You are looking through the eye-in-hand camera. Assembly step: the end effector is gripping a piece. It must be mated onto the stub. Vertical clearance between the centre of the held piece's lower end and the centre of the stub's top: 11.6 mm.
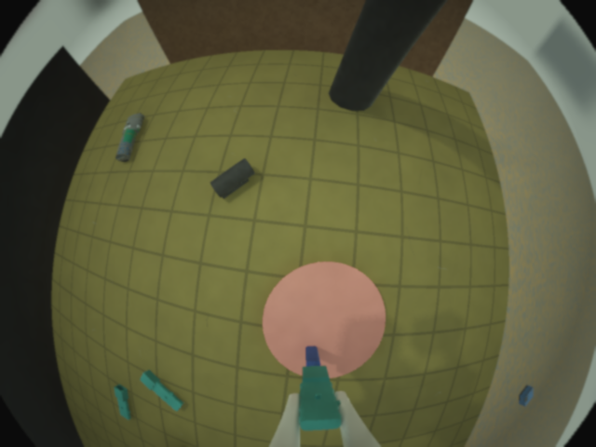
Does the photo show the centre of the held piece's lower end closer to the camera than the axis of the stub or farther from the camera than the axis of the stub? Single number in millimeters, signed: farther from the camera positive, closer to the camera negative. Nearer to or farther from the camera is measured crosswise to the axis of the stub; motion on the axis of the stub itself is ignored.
0.0
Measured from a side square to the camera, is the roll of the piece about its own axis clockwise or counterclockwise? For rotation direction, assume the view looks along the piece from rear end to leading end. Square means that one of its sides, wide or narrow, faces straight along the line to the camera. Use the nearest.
Clockwise
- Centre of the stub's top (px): [313, 366]
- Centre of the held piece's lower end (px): [314, 374]
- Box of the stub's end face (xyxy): [307, 362, 319, 370]
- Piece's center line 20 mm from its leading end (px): [316, 390]
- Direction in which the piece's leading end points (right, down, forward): [0.01, 0.22, 0.97]
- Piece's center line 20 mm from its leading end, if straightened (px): [316, 390]
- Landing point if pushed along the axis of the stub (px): [313, 366]
